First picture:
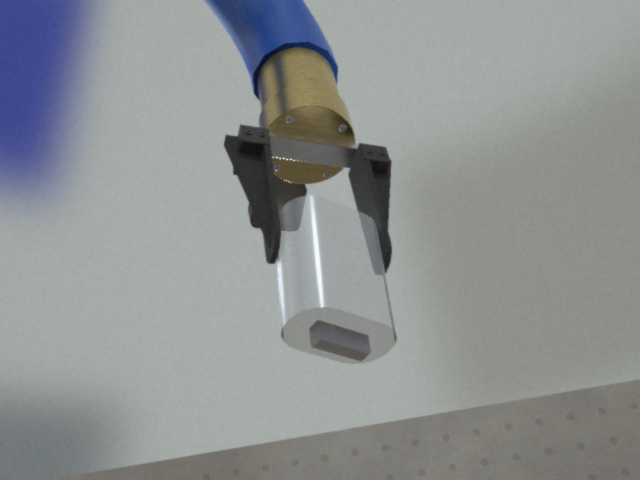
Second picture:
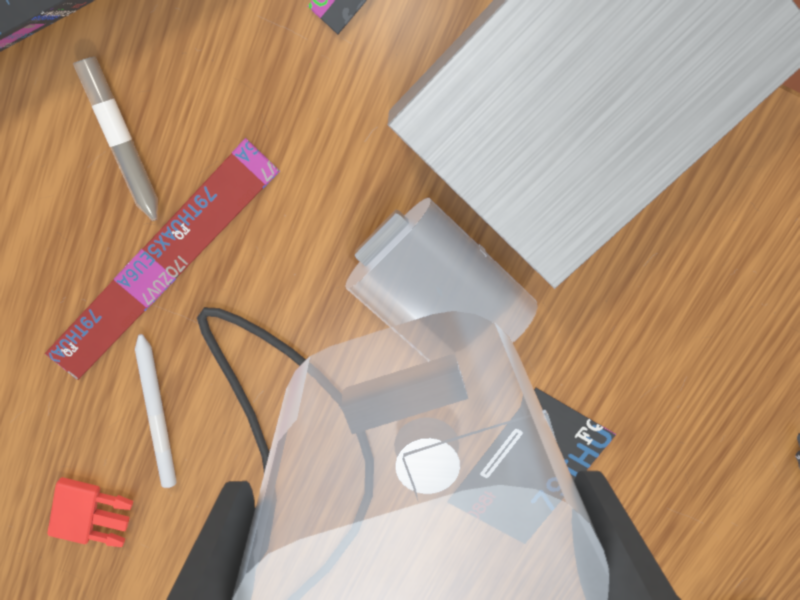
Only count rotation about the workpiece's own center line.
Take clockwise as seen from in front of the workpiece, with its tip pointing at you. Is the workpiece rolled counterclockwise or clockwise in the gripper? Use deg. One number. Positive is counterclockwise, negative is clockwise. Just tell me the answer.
-16.5
